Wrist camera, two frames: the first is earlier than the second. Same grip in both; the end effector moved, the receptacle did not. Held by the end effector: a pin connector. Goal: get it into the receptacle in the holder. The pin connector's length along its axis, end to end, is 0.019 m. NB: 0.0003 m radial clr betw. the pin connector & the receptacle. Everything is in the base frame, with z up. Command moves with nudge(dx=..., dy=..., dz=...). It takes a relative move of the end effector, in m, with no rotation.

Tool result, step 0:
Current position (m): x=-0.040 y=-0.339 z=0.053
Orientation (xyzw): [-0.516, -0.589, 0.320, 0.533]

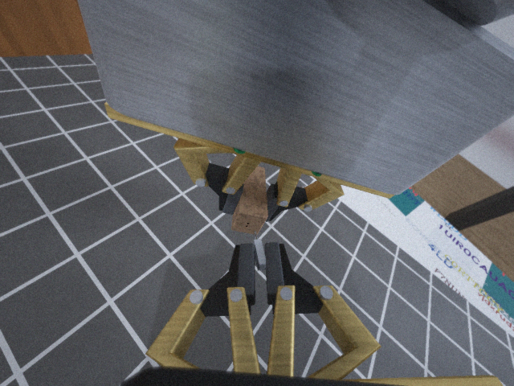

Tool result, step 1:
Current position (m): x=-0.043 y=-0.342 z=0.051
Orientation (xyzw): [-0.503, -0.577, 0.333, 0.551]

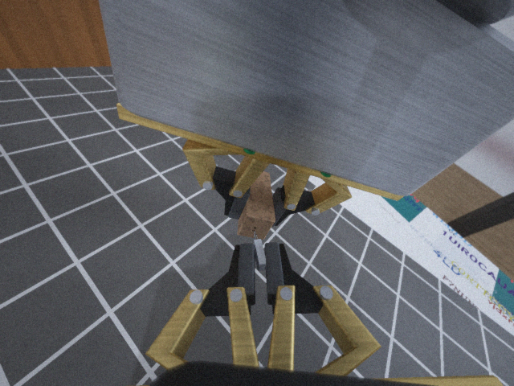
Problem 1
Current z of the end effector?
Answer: 0.051 m
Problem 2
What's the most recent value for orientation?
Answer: [-0.503, -0.577, 0.333, 0.551]
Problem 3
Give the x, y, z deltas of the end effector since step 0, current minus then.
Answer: x=-0.003 y=-0.003 z=-0.002
